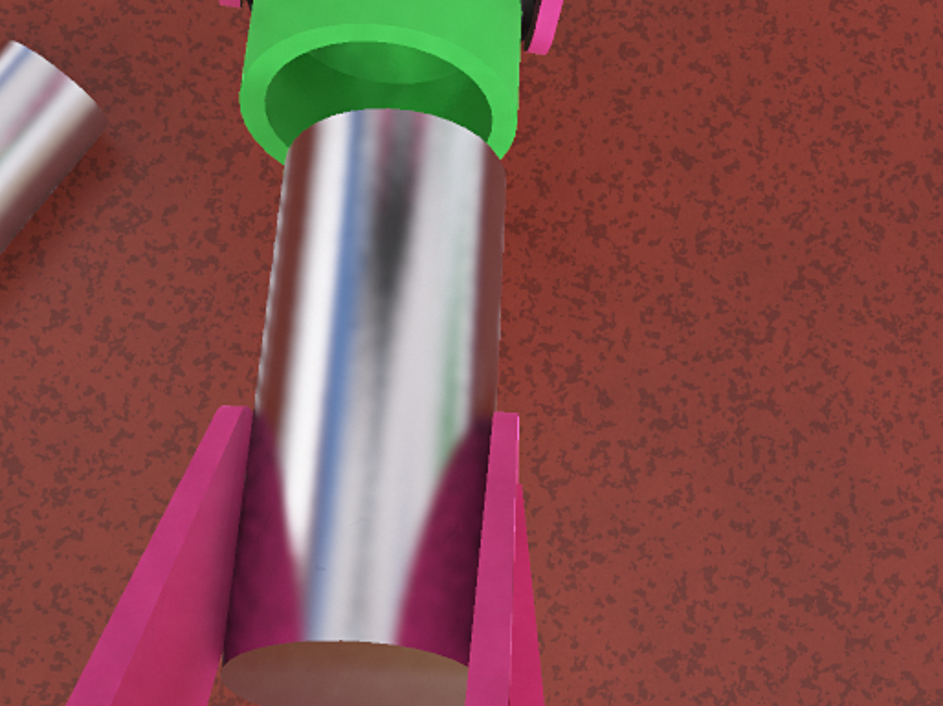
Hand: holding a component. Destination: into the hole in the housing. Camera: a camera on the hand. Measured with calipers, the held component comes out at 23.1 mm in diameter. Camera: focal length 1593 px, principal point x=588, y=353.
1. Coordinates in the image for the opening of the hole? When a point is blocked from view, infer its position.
x=379, y=116

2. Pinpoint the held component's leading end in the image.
x=396, y=177

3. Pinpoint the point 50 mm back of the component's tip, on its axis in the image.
x=357, y=633

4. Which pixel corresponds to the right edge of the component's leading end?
x=505, y=188

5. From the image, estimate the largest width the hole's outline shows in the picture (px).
228 px

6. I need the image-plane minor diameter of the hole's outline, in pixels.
139 px

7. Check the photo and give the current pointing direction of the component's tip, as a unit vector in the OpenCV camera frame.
[0.01, -0.87, 0.49]

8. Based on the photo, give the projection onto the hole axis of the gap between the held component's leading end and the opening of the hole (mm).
8 mm

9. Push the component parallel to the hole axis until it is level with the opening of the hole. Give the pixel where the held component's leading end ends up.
x=401, y=115

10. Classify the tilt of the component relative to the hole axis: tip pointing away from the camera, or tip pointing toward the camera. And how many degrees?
0°

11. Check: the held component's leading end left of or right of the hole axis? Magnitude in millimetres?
Right, 2 mm
